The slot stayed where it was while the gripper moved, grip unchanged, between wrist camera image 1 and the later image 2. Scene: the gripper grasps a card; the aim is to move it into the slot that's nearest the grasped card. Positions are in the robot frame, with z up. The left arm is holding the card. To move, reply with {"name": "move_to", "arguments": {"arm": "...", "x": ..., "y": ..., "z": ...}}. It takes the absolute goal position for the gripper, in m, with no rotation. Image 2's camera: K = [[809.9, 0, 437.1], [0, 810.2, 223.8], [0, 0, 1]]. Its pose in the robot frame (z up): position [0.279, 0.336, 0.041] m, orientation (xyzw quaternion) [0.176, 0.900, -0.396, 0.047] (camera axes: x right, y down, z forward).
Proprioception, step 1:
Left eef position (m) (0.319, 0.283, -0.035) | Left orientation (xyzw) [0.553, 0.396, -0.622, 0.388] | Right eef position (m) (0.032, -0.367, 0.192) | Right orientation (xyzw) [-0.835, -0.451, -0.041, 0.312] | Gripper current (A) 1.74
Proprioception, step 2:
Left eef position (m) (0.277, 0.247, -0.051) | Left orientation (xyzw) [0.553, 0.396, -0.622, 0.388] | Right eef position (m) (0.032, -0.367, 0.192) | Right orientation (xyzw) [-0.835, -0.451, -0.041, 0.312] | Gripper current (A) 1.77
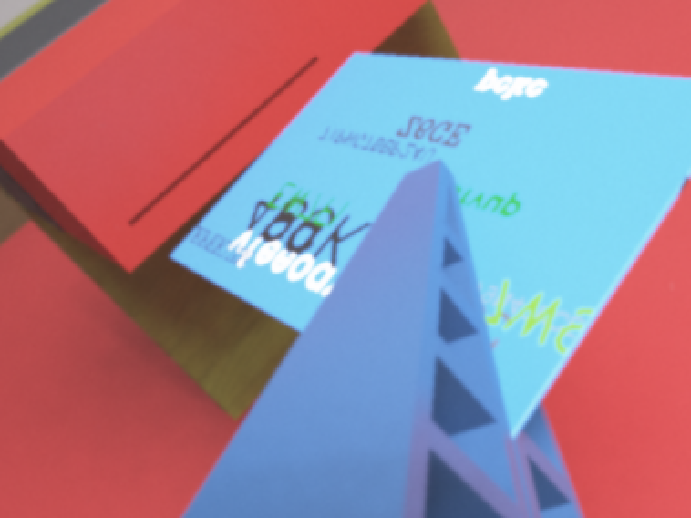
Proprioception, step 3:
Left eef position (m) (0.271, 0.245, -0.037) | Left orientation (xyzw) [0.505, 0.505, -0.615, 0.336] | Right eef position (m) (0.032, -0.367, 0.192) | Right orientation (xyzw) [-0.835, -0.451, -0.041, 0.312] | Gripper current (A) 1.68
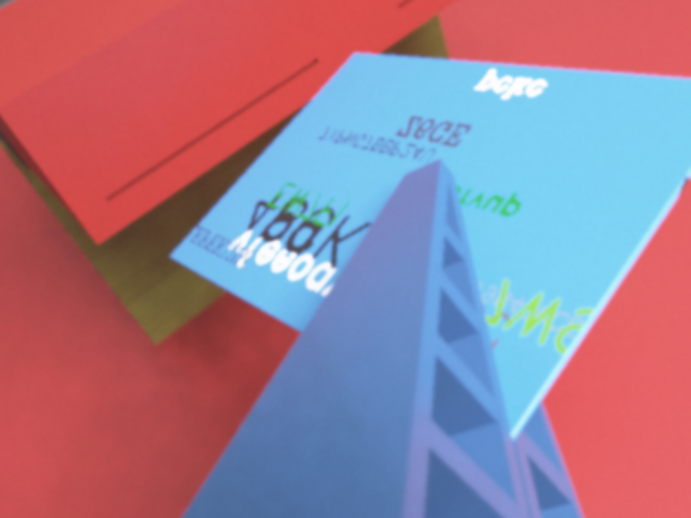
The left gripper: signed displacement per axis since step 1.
(-0.048, -0.038, -0.002)

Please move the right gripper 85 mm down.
{"name": "move_to", "arguments": {"arm": "right", "x": 0.032, "y": -0.367, "z": 0.107}}
